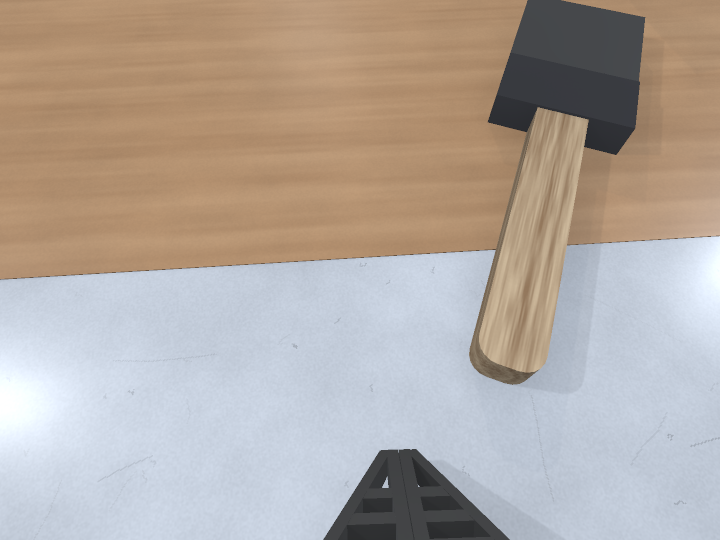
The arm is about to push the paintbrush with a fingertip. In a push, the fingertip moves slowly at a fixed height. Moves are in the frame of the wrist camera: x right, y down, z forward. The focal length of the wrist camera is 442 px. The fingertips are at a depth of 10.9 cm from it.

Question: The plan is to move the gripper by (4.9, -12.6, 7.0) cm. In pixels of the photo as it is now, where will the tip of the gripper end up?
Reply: (504, 74)

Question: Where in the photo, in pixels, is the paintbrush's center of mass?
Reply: (558, 119)

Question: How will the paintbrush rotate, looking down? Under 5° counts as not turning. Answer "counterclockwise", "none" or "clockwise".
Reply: clockwise
